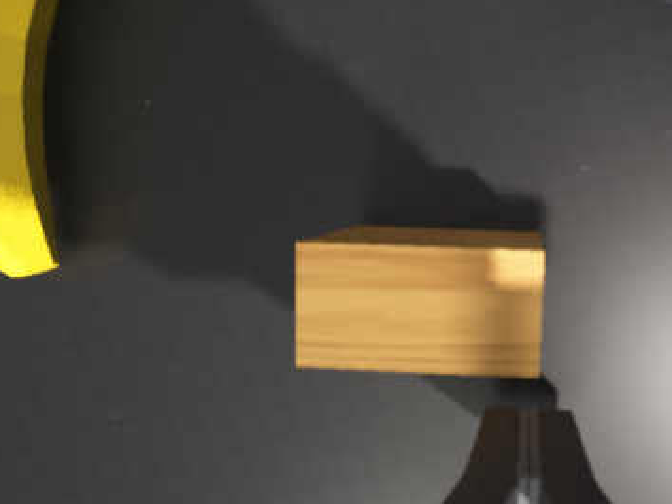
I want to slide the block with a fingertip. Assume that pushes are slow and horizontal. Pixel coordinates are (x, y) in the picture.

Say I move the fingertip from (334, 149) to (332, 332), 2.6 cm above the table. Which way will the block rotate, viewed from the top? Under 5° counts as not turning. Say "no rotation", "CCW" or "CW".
CCW
